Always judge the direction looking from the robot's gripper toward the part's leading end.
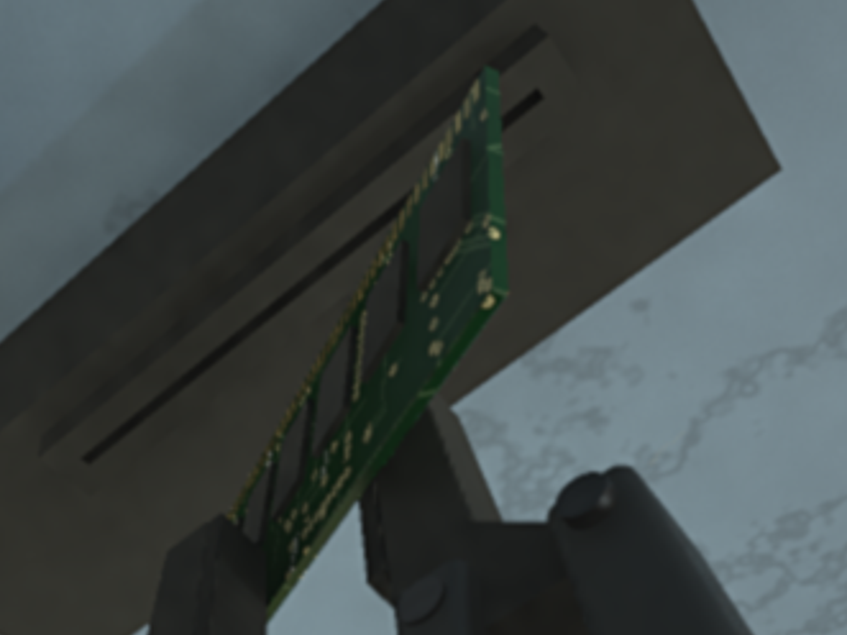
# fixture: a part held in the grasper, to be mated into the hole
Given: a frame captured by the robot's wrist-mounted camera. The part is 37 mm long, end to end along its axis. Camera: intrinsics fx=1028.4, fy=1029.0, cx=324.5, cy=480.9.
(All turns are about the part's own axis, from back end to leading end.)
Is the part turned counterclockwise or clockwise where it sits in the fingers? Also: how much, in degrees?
counterclockwise, 28°
